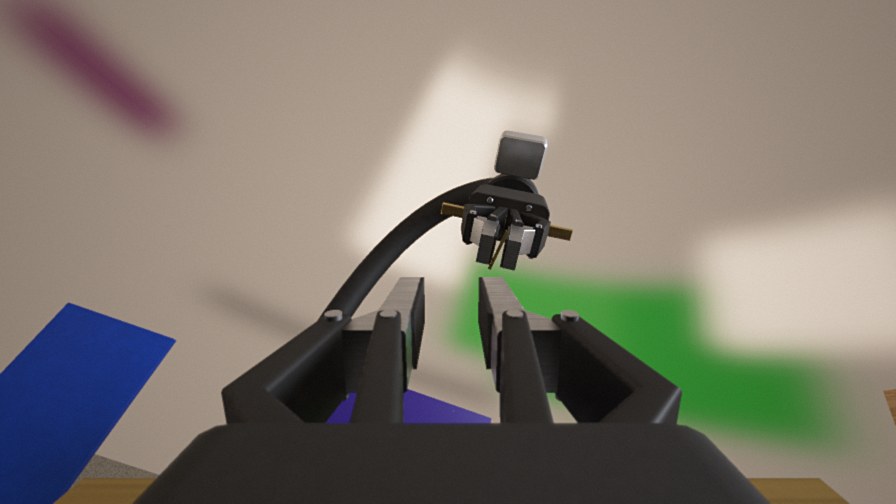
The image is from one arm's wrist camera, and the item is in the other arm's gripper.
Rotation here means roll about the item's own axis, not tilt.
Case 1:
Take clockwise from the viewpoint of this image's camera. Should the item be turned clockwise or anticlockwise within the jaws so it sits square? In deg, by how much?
13 deg anticlockwise
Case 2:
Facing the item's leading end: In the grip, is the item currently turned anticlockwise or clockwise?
Clockwise
